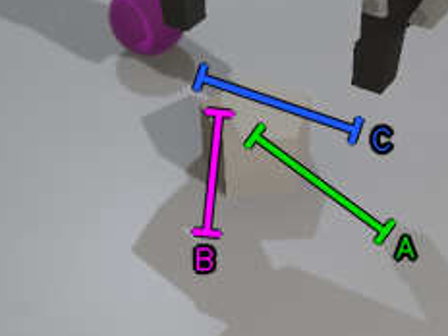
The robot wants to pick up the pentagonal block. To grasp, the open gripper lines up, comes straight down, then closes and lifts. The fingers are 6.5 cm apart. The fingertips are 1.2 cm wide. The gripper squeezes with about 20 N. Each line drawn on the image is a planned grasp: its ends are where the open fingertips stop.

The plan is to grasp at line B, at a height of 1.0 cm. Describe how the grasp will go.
A finger catches its edge, and pushes it aside.
